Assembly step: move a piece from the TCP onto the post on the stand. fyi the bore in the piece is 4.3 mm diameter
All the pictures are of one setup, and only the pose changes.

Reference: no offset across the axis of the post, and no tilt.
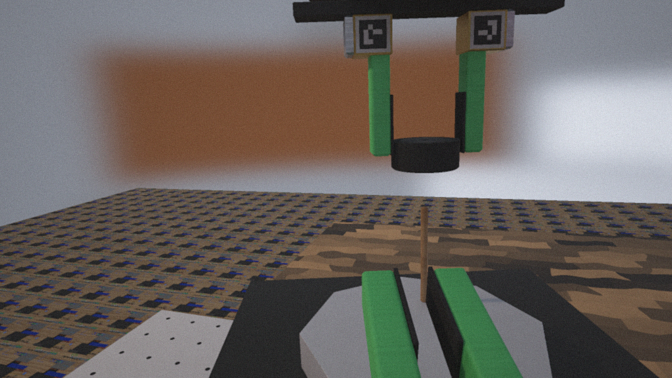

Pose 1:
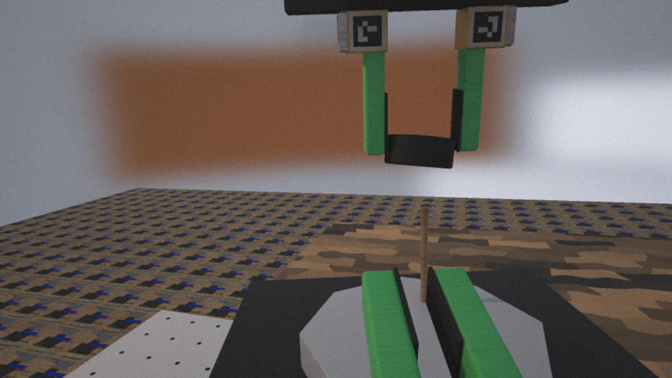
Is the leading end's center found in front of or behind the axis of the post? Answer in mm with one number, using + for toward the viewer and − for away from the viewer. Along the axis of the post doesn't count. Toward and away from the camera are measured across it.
3.6
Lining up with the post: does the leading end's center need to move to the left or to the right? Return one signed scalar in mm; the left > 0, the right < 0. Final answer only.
-3.4
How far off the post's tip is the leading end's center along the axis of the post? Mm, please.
21.2 mm

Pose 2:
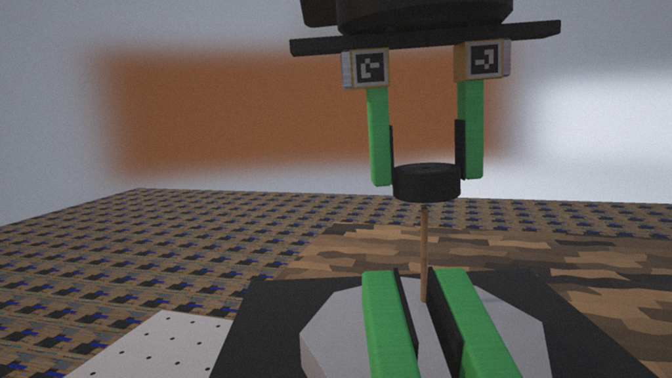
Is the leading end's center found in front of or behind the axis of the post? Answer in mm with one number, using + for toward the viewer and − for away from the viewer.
2.2
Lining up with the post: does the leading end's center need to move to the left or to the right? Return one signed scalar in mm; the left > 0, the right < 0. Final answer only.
0.8
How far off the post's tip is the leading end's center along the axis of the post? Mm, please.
6.5 mm

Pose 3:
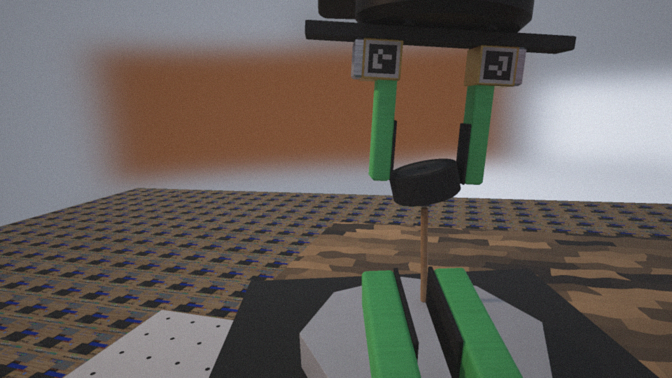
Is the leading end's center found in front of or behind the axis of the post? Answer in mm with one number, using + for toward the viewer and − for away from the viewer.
3.7
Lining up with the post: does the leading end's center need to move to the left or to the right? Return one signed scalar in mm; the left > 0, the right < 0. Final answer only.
1.1
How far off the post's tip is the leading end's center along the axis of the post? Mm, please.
7.0 mm

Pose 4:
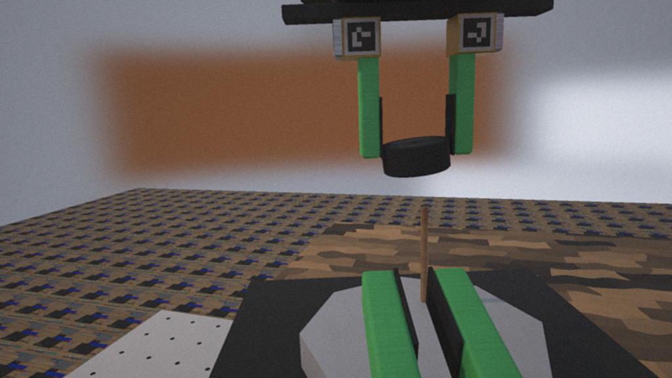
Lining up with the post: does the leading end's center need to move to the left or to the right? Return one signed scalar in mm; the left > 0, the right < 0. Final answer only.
-3.8
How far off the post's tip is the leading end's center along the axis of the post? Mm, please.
19.0 mm

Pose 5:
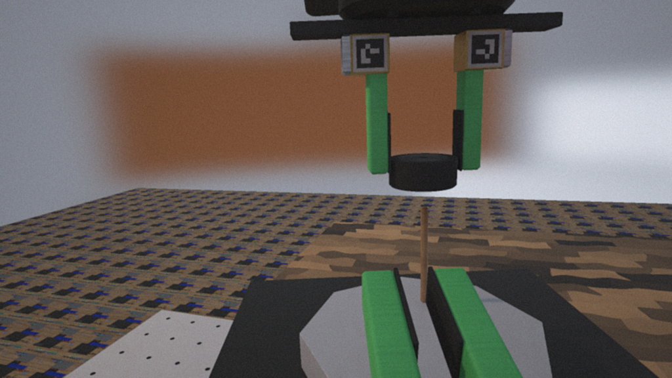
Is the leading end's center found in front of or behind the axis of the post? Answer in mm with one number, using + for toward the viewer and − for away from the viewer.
2.5
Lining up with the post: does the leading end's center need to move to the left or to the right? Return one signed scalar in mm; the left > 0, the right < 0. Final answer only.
-1.1
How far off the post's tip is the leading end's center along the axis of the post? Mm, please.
11.6 mm

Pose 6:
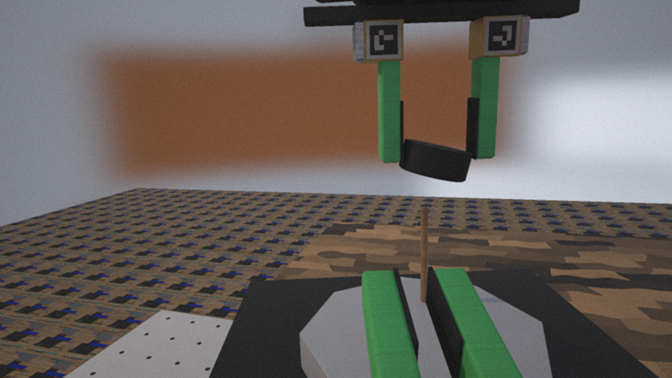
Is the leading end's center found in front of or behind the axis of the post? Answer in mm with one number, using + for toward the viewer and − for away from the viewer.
1.9
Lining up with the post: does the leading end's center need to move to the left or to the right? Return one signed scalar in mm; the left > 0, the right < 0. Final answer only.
3.1
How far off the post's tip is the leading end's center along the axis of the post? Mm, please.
17.1 mm

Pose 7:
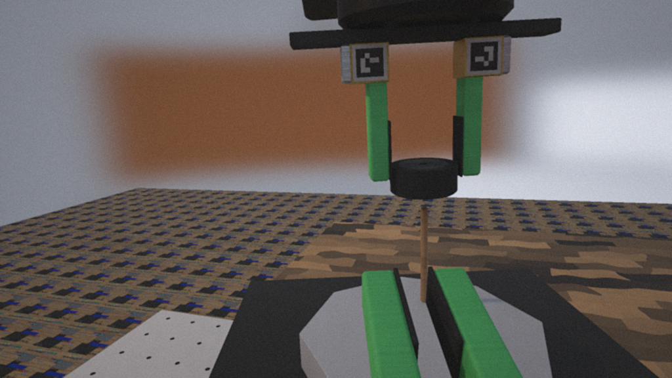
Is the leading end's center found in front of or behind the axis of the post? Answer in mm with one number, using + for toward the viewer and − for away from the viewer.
0.9
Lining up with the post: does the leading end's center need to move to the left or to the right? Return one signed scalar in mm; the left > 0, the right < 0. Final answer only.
-0.6
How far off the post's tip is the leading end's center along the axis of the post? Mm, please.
8.4 mm
